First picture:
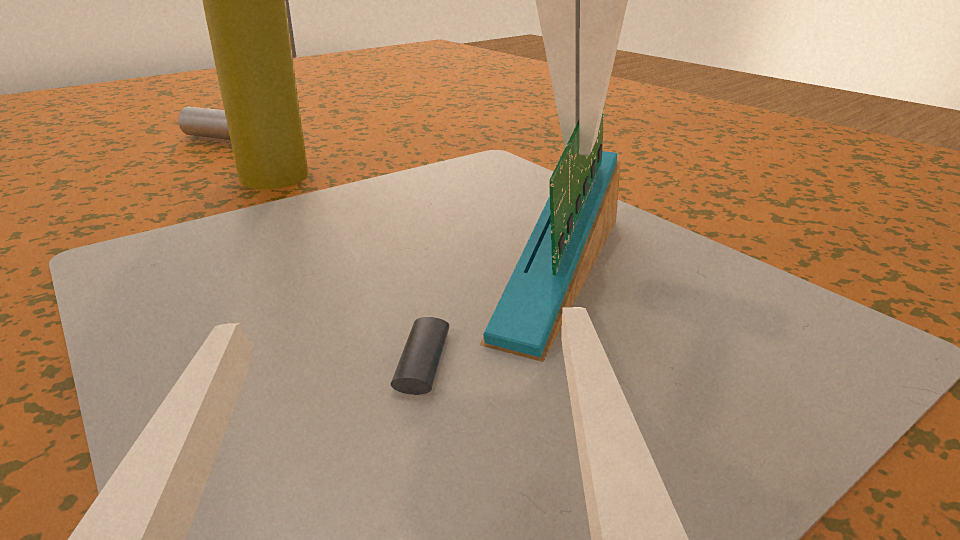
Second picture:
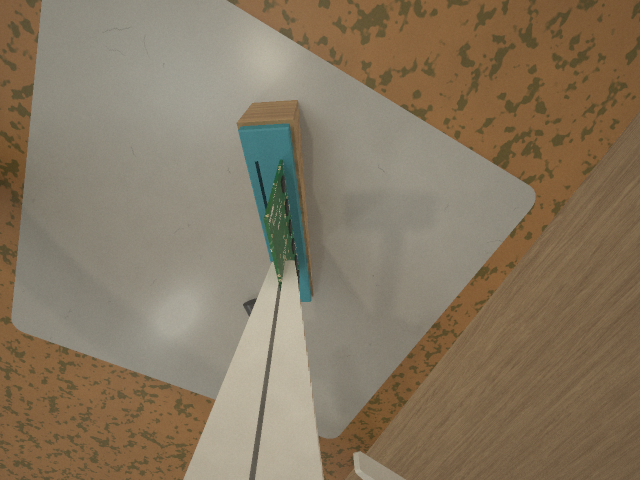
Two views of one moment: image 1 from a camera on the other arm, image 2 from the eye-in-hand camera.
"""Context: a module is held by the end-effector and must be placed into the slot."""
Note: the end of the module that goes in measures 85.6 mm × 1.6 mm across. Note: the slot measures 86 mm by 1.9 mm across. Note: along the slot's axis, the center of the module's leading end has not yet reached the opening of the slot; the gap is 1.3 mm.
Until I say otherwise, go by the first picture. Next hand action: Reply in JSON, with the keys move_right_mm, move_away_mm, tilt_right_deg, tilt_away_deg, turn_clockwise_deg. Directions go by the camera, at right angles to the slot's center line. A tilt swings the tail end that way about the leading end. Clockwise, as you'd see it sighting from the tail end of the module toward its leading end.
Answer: {"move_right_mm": -13.5, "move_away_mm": 3.1, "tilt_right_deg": 0, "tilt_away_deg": 0, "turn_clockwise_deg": 0}
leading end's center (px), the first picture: (579, 215)
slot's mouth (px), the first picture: (552, 213)
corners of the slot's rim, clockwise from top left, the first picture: (572, 165), (576, 166), (528, 270), (524, 269)
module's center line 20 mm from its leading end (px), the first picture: (579, 184)
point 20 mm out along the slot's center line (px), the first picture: (551, 183)
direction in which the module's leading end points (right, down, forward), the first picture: [0.11, 0.68, 0.72]
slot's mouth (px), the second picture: (270, 225)
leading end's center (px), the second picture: (291, 224)
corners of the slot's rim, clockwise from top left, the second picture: (255, 164), (258, 164), (281, 269), (279, 269)
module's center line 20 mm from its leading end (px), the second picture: (288, 244)
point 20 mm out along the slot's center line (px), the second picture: (265, 245)
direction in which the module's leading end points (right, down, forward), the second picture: [-0.01, -0.64, 0.77]
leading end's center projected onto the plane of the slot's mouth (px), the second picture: (291, 222)
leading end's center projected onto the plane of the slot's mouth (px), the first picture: (579, 217)
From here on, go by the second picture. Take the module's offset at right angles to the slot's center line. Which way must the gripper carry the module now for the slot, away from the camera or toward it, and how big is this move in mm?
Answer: Away from the camera, 4.8 mm.
